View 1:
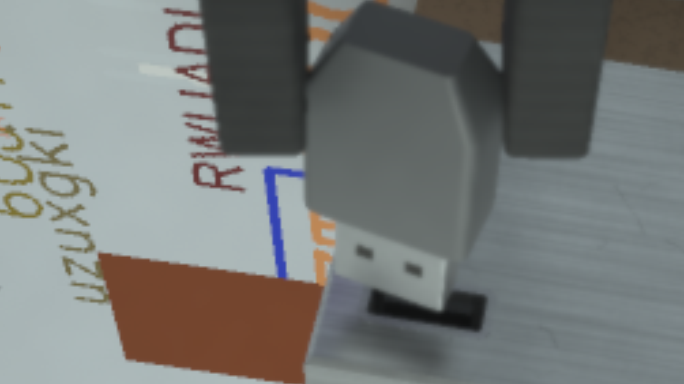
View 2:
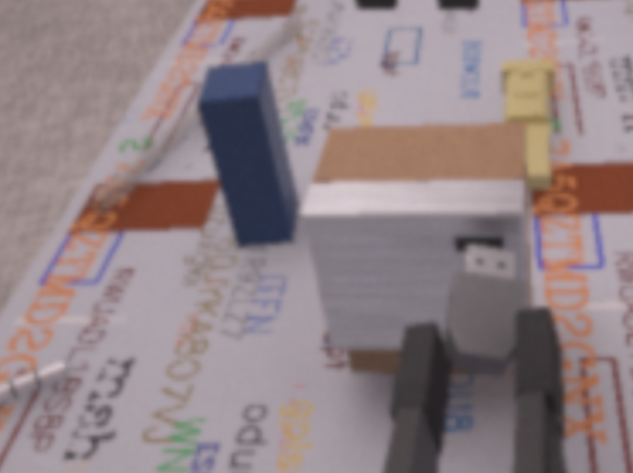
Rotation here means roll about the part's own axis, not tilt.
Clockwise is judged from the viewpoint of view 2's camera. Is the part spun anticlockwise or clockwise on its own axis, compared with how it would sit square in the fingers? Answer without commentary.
clockwise
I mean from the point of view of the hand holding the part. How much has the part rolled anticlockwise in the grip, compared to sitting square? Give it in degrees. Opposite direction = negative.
-22
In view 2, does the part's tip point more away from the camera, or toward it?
away
